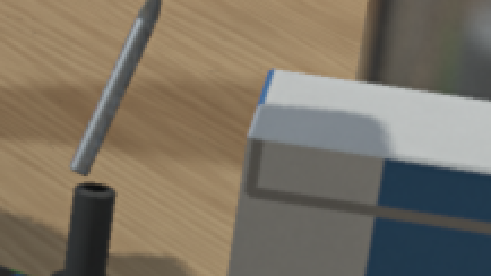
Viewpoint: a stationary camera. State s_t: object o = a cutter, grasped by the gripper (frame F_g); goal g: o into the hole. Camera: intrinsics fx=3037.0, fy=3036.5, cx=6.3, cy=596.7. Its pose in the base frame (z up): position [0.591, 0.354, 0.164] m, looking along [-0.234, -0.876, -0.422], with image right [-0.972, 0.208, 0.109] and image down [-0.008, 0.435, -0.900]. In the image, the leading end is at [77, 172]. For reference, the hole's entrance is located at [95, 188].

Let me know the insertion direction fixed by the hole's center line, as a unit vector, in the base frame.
[0.00, 0.00, -1.00]
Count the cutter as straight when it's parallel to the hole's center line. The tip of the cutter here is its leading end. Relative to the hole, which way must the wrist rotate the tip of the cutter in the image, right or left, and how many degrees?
Right, 17 degrees
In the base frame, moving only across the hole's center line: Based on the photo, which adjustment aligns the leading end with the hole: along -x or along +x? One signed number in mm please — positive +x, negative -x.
-3
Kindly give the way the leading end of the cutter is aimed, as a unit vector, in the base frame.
[0.35, 0.14, -0.93]
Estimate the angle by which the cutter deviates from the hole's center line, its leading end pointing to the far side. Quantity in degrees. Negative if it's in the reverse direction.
-14
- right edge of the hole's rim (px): [108, 189]
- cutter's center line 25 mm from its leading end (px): [145, 21]
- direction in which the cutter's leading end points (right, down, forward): [-0.41, 0.89, 0.19]
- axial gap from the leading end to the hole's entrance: 2 mm
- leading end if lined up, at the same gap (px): [96, 176]
